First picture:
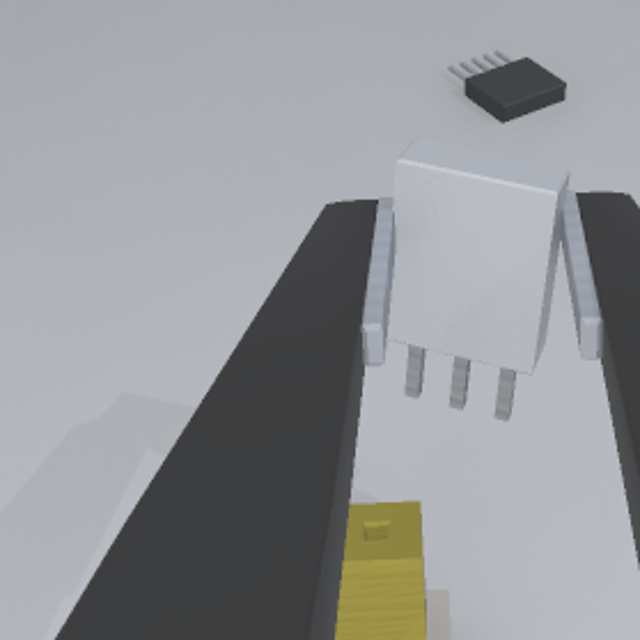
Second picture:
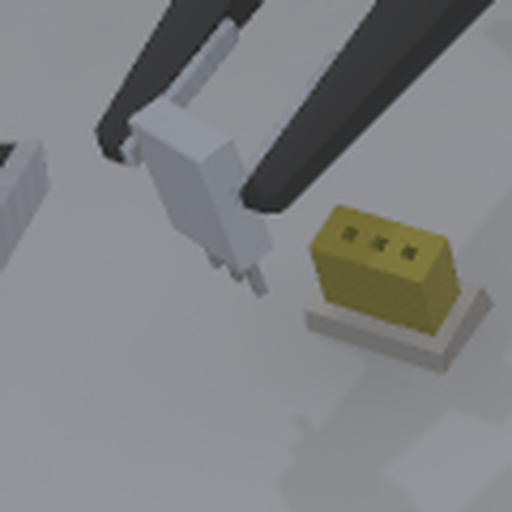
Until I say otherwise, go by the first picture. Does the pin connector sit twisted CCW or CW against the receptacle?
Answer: It sits twisted 18° CW.

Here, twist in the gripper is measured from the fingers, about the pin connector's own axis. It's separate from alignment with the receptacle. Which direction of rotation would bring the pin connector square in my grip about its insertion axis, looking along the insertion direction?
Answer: Counterclockwise

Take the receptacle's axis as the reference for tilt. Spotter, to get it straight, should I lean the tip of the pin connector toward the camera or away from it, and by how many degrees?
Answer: Toward the camera, 5°

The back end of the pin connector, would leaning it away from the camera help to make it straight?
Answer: Yes

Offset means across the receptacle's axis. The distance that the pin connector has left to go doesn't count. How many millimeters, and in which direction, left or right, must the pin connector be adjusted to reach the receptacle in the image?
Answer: 14.5 mm, left

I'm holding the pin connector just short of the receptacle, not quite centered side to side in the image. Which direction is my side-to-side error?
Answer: Rightward.

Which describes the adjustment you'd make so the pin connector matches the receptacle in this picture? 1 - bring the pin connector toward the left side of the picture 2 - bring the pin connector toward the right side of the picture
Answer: 1

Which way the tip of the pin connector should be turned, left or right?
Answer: It should be turned to the right.

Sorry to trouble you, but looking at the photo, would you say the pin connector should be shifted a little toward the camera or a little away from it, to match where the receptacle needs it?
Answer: toward

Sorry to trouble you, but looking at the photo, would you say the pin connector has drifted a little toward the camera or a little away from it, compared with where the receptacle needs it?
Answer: away

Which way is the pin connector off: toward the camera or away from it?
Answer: Away from the camera, 15.1 mm.
